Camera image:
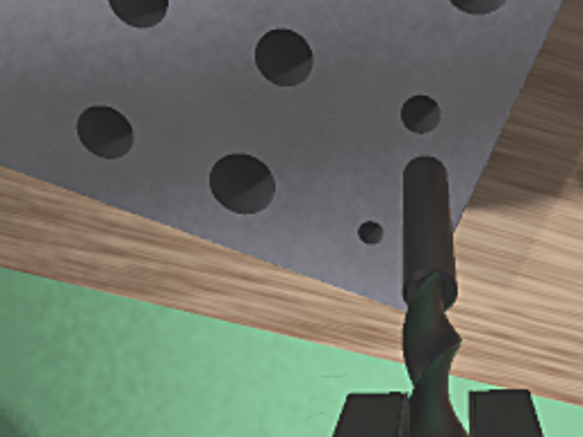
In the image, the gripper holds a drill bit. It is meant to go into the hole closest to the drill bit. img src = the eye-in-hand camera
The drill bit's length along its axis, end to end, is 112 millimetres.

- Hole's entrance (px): (420, 114)
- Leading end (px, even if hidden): (425, 174)
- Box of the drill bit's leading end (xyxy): [407, 158, 442, 190]
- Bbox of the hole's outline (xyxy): [400, 94, 440, 133]
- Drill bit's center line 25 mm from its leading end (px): (427, 227)
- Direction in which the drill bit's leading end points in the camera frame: [-0.05, -0.55, 0.83]
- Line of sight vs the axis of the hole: 18°
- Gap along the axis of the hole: 41.1 mm
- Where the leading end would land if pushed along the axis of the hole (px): (429, 114)

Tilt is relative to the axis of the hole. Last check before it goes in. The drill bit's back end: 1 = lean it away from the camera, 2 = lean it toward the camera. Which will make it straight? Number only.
2

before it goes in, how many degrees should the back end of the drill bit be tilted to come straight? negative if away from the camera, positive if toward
+2°

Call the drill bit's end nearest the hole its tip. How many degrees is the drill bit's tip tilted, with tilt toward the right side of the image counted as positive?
-3°
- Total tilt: 3°
